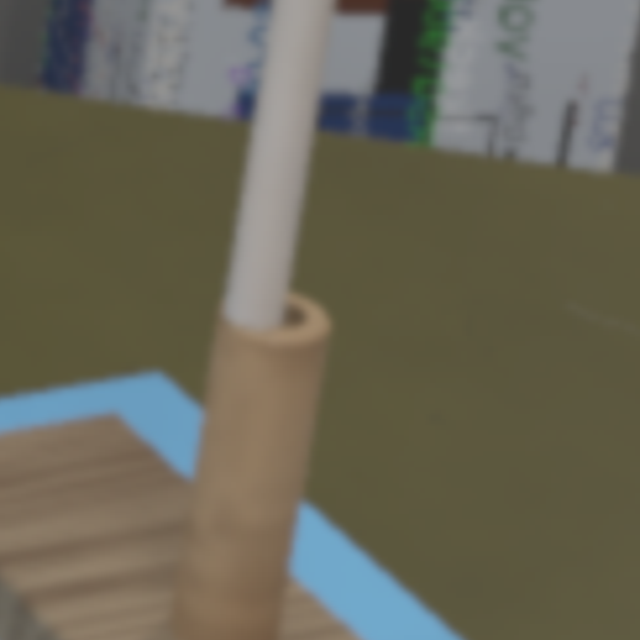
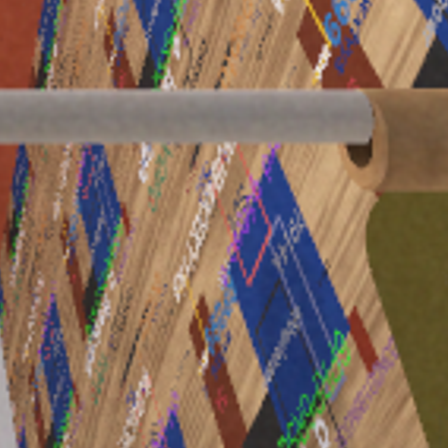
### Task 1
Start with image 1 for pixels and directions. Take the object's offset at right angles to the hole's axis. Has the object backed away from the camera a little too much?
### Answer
No

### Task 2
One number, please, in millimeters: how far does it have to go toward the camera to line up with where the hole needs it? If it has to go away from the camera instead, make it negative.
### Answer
-1.4 mm

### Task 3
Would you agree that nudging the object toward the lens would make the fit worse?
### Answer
Yes

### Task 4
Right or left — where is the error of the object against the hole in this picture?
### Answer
Left
